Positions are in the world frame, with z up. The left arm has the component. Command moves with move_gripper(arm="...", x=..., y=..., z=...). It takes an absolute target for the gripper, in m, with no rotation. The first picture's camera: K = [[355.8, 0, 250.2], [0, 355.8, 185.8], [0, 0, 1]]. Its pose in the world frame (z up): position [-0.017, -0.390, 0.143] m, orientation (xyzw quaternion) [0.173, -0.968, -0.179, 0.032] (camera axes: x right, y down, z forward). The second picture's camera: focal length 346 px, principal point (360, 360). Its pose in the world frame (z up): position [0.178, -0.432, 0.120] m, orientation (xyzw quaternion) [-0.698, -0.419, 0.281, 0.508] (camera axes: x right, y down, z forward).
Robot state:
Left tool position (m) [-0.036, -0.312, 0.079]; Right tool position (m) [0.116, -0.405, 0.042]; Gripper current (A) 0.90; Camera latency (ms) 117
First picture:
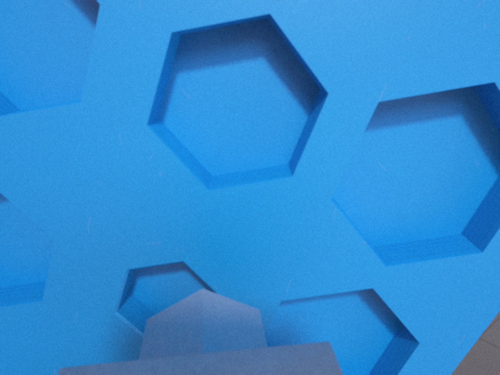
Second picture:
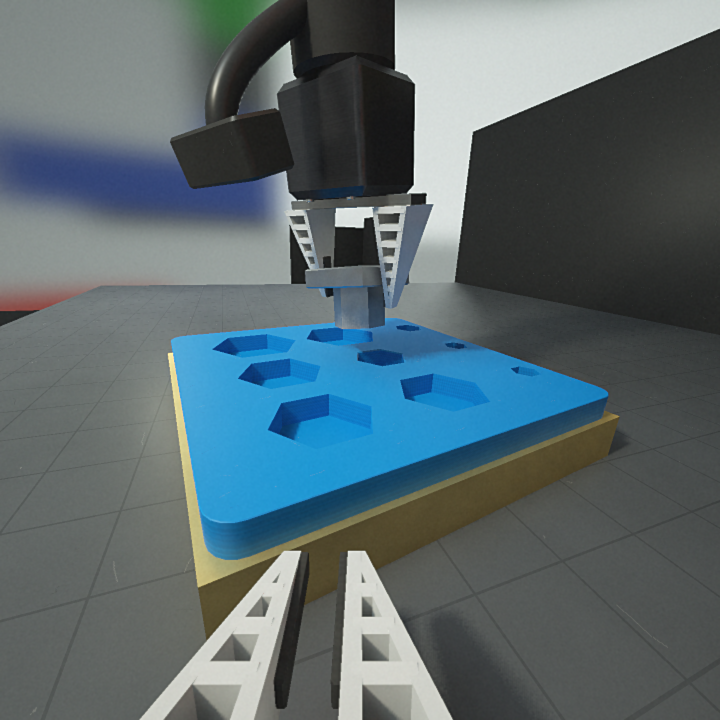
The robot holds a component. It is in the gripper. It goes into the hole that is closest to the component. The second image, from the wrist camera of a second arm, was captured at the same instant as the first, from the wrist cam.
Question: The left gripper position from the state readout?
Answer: [-0.036, -0.312, 0.079]
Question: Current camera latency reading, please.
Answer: 117 ms
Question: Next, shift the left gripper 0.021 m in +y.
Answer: move_gripper(arm="left", x=-0.036, y=-0.291, z=0.079)
